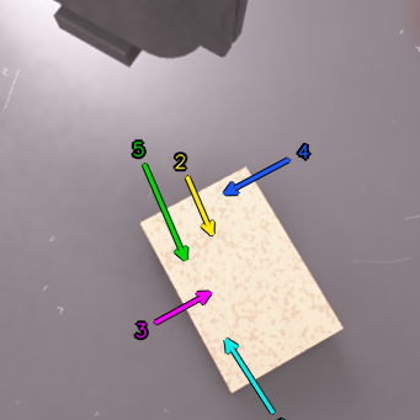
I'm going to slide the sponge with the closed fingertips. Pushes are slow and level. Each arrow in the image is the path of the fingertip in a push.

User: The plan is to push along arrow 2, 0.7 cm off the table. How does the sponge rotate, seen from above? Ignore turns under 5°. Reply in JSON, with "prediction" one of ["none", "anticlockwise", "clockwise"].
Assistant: {"prediction": "none"}
